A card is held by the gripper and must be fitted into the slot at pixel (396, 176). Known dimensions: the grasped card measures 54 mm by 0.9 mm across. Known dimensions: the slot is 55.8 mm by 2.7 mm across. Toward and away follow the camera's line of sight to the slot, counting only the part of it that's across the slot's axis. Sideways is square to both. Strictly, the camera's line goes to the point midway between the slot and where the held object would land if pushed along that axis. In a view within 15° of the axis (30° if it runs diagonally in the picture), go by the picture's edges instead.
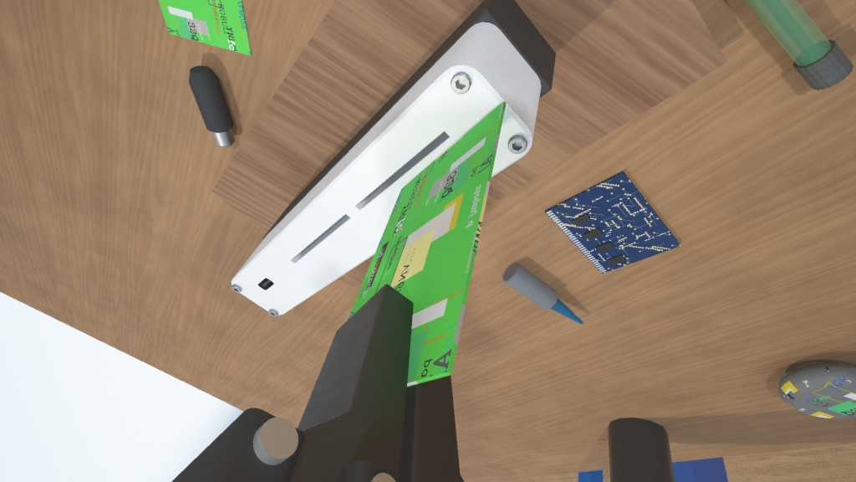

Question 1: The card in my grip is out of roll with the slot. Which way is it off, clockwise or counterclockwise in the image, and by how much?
Counterclockwise, by 3°.
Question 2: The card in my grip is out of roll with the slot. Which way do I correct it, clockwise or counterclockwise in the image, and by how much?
Clockwise, by 3°.
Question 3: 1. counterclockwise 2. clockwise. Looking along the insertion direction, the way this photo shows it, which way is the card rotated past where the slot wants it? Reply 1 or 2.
1
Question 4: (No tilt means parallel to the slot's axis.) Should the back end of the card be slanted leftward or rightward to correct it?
It should be slanted leftward.
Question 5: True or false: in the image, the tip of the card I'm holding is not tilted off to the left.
False
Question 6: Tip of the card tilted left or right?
Left
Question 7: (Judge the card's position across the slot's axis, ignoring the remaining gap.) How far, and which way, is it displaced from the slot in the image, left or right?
12.2 mm right
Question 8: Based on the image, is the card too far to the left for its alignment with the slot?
No
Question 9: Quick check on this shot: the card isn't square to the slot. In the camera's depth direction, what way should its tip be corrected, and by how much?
Away from the camera, 3°
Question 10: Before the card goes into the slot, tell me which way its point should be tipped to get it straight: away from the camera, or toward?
Away
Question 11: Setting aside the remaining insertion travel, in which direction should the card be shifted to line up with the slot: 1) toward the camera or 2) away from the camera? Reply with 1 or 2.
2
